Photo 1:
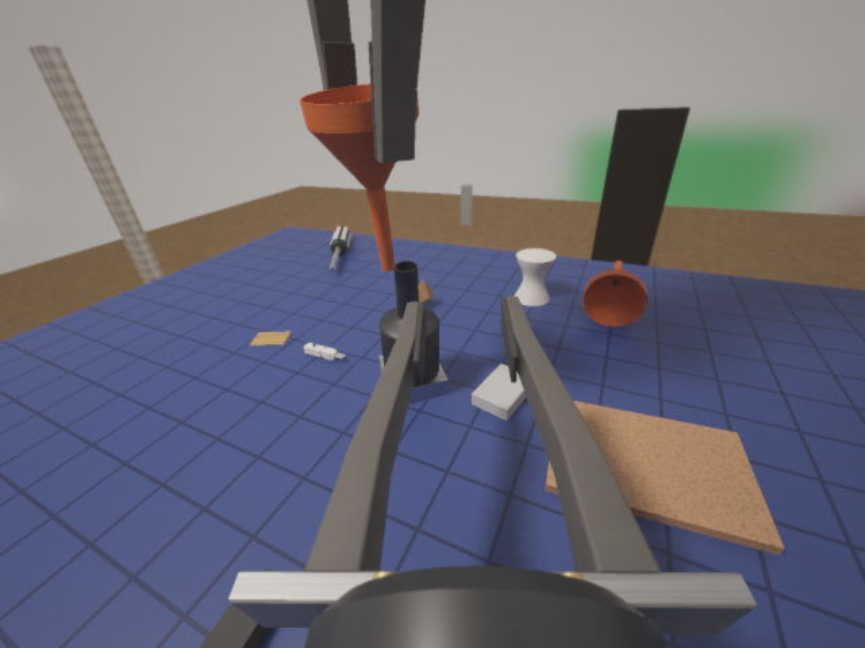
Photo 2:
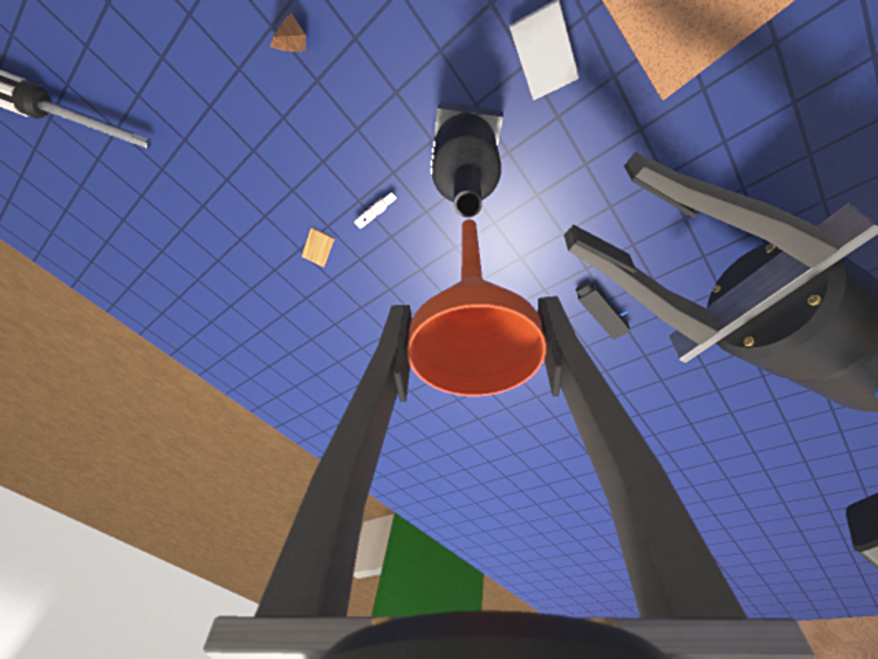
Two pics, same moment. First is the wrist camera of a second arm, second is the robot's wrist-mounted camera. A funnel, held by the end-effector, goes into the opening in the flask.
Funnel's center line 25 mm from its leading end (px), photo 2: (470,255)
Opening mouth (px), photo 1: (405,266)
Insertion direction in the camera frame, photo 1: [0.01, 0.79, 0.61]
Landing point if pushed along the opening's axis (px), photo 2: (468,224)
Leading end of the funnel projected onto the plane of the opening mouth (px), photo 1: (389,270)
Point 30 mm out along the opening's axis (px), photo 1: (402,215)
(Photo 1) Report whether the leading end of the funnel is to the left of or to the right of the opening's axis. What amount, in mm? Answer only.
10 mm left
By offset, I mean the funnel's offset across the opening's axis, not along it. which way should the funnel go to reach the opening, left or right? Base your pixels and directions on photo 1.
right
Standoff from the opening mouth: 2 mm
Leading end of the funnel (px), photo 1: (388,268)
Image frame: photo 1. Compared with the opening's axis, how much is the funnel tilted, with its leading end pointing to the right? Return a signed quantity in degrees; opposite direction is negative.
3.7
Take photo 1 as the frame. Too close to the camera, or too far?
Too close.
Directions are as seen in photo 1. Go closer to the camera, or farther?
Farther.
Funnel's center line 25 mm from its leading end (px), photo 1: (381,226)
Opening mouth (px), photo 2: (468,204)
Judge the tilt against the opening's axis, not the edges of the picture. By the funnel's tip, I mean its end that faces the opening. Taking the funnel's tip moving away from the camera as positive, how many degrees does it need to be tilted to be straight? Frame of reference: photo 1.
-1.8°
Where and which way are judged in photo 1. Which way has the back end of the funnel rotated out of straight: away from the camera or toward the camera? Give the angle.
Toward the camera, 1.8°
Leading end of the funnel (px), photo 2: (469,225)
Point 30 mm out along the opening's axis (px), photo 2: (469,235)
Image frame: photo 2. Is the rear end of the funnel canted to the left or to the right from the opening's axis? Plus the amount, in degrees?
0.1° right
